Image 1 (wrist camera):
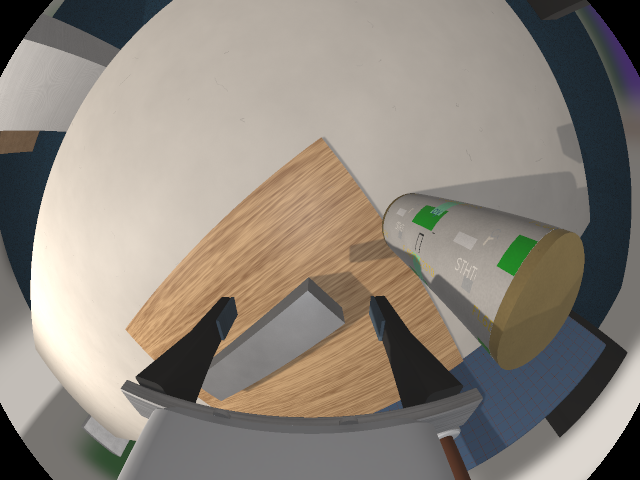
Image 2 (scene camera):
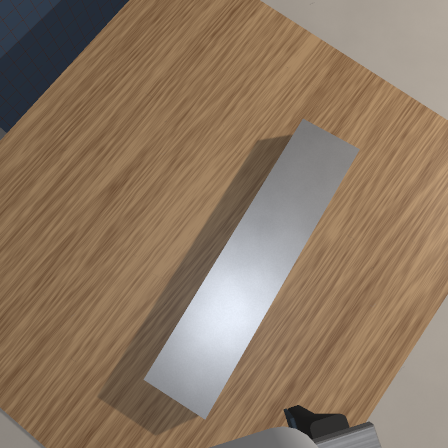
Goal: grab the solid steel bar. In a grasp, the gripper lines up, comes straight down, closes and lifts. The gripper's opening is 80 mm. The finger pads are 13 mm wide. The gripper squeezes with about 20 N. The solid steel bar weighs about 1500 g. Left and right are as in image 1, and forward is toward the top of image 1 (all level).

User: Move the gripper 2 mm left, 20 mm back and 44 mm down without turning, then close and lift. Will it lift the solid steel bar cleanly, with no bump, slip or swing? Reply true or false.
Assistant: false

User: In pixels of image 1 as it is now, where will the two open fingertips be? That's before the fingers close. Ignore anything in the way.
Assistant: (254, 297) and (353, 296)

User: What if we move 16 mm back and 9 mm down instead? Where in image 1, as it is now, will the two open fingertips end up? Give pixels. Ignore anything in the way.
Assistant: (244, 318) and (364, 317)

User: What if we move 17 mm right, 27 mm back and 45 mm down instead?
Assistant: (278, 306) and (375, 303)
